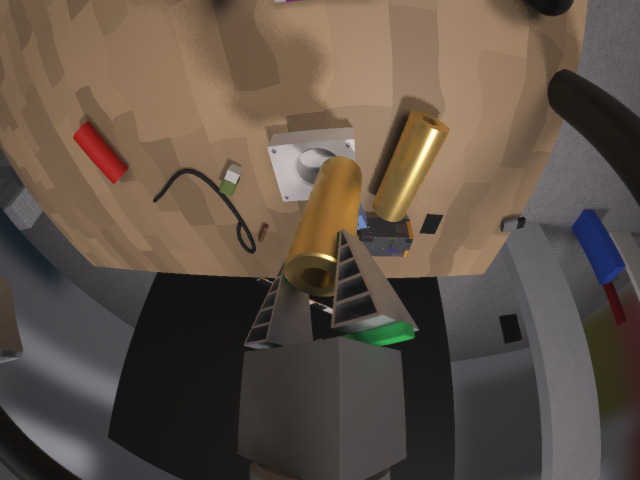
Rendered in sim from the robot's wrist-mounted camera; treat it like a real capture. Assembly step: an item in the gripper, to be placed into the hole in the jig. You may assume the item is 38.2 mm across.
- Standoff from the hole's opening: 16.2 mm
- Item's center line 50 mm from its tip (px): [332, 209]
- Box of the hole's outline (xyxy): [296, 149, 339, 186]
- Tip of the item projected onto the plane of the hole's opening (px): [340, 165]
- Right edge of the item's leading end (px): [361, 178]
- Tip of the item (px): [340, 175]
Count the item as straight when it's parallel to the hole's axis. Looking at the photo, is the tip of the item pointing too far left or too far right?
It's pointing too far right.
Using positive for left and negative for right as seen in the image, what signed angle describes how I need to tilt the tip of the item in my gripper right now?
6°
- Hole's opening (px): [317, 168]
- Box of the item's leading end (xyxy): [319, 156, 361, 193]
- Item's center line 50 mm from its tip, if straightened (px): [339, 215]
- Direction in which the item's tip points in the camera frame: [0.18, -0.69, 0.71]
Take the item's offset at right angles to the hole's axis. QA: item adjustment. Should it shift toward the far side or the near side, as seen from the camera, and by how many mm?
Far side, 5.7 mm
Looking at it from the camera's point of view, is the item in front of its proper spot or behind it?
front
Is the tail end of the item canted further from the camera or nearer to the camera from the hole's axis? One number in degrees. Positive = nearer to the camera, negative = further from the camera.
+6
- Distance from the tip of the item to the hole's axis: 21.6 mm
